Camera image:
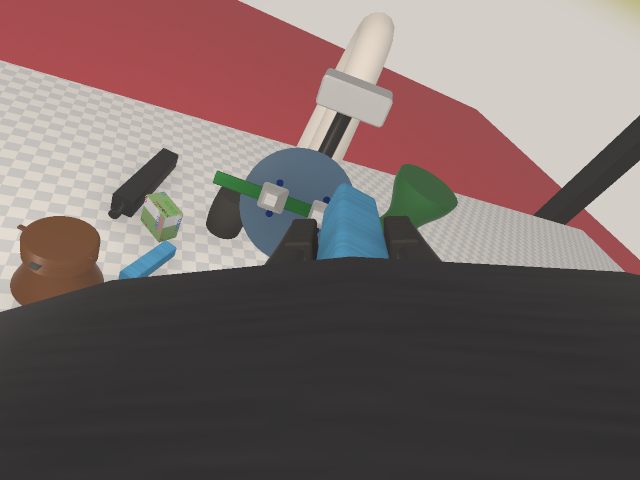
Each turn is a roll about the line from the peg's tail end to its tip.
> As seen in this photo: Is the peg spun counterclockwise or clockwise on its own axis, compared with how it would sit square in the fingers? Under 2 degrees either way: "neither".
Clockwise

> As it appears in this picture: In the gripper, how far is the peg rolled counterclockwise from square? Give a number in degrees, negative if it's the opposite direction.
-31

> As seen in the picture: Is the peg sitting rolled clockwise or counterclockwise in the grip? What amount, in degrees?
31 degrees clockwise
